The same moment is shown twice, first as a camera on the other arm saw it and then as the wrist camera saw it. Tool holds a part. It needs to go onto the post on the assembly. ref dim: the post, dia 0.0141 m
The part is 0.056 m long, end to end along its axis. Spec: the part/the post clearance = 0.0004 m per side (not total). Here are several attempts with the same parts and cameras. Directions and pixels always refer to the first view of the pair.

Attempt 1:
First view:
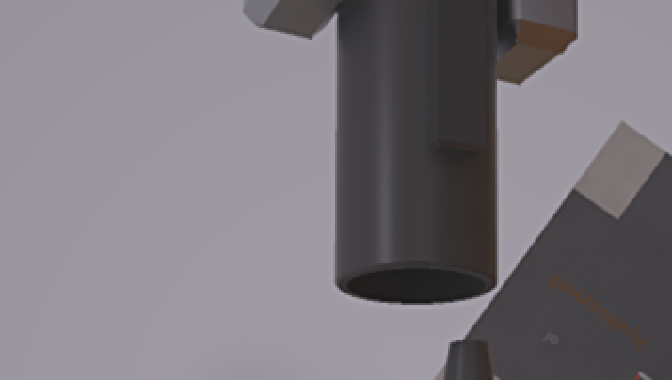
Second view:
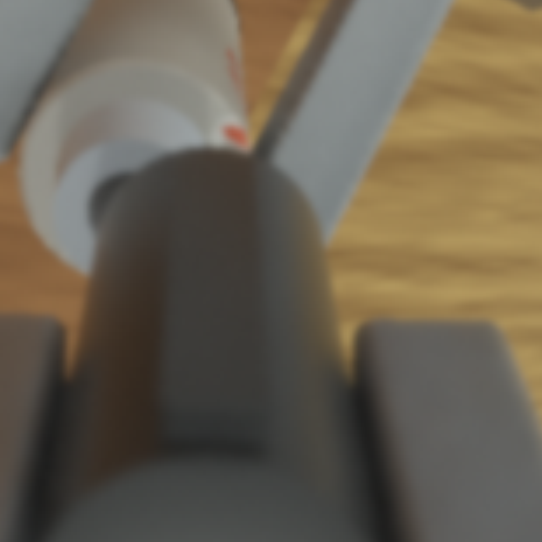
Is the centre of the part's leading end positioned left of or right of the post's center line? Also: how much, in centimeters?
left, 0.57 cm
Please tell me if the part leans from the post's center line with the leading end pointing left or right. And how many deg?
0°
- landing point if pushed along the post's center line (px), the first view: (415, 337)
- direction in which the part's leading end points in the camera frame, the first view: [0.00, 1.00, -0.09]
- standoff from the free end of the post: 0.55 cm

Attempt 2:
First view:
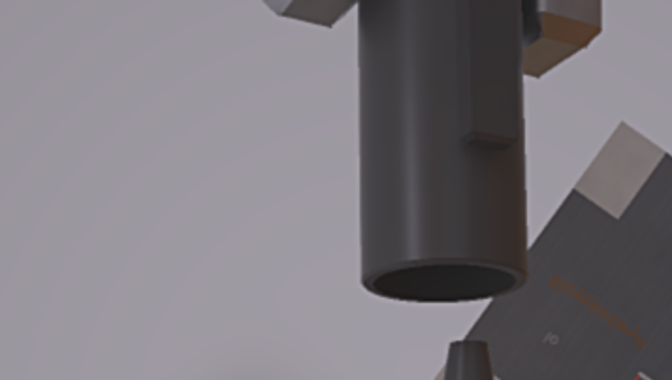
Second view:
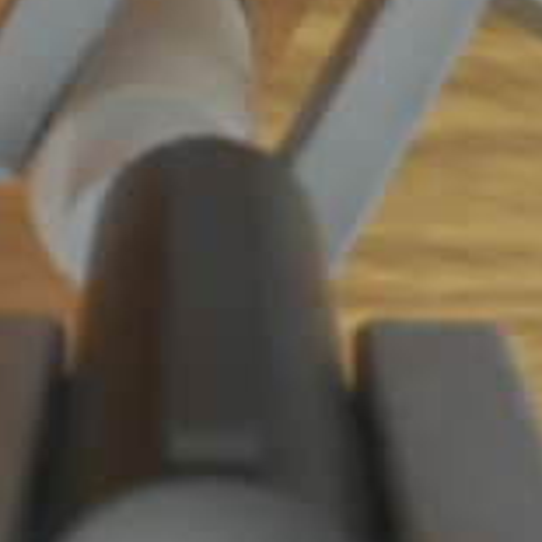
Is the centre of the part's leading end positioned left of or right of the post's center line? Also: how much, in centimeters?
left, 0.26 cm
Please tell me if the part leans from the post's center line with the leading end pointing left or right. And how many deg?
right, 1°
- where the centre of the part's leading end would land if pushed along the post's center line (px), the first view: (444, 332)
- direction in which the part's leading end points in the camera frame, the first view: [0.01, 1.00, -0.10]
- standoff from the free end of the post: 0.51 cm

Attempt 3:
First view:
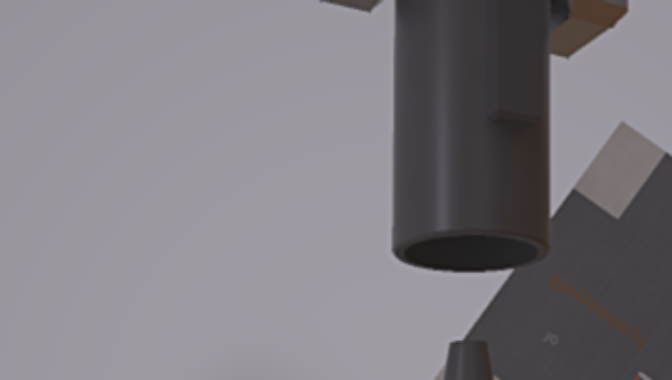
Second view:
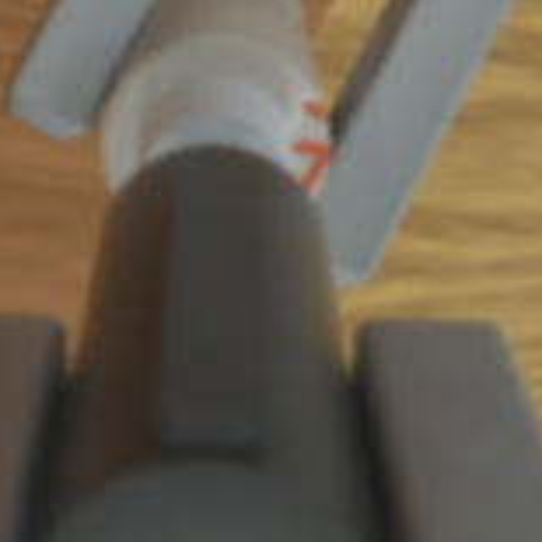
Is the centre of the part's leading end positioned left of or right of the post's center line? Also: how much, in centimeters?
right, 0.02 cm
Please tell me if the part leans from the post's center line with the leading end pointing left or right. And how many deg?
0°
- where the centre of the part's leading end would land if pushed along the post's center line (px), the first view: (470, 343)
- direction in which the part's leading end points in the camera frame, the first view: [-0.01, 1.00, -0.07]
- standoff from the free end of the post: 0.99 cm

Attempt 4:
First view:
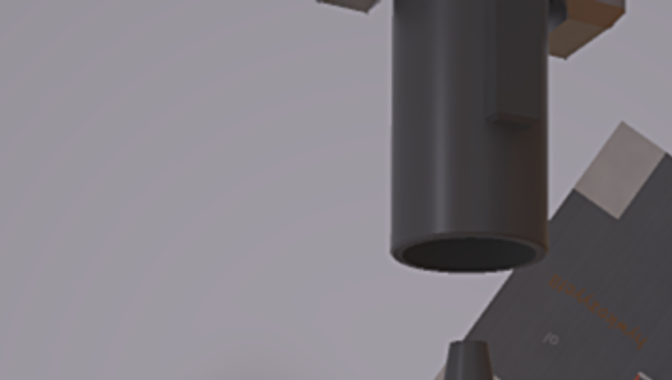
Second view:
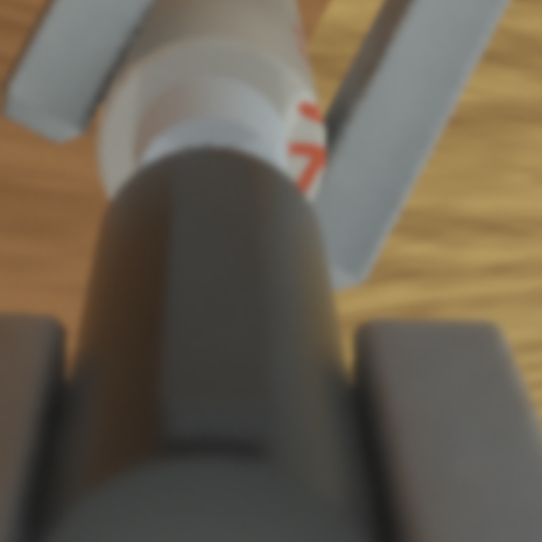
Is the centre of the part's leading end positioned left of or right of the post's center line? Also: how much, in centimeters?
0.00 cm
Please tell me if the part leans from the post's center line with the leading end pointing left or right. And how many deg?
0°
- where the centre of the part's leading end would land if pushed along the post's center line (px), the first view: (468, 343)
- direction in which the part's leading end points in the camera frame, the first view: [-0.01, 1.00, -0.07]
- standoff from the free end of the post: 0.97 cm

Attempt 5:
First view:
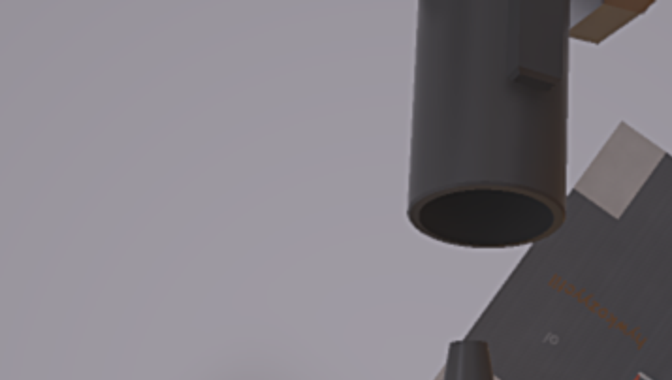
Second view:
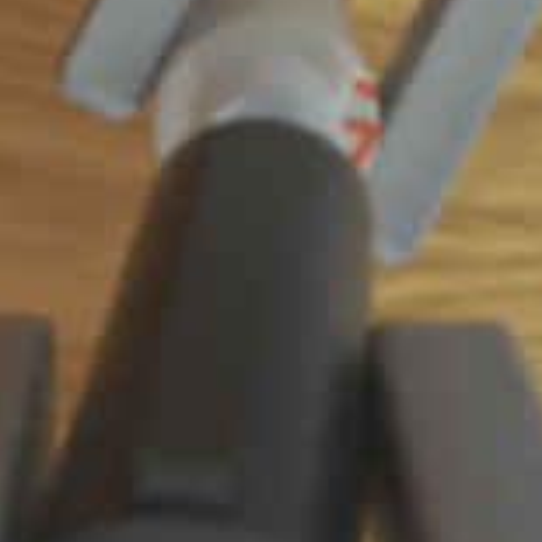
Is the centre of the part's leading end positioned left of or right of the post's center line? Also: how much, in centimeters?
right, 0.18 cm
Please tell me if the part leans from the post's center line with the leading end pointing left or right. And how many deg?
left, 2°
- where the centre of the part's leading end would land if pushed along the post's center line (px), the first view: (485, 342)
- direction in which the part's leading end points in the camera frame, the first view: [-0.05, 0.98, -0.19]
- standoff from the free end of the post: 1.36 cm

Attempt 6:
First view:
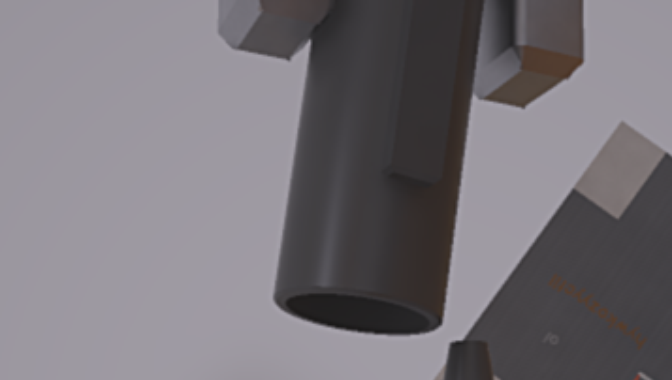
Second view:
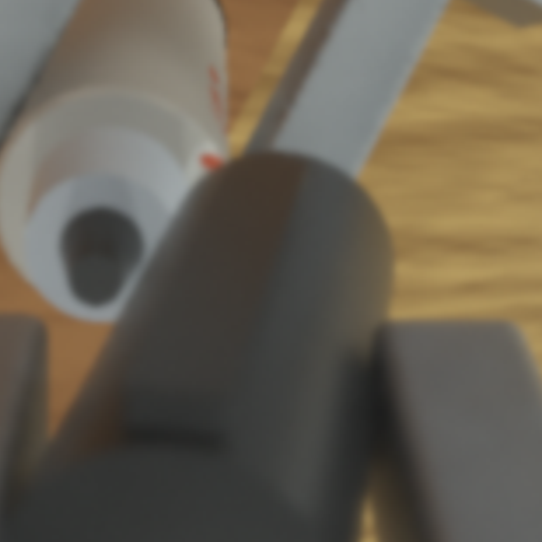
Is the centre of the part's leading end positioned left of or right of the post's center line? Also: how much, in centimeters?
left, 1.17 cm
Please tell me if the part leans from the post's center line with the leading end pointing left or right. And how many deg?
left, 7°
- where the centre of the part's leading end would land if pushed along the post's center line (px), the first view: (357, 329)
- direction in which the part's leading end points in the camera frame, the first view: [-0.13, 0.99, -0.11]
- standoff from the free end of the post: 0.15 cm
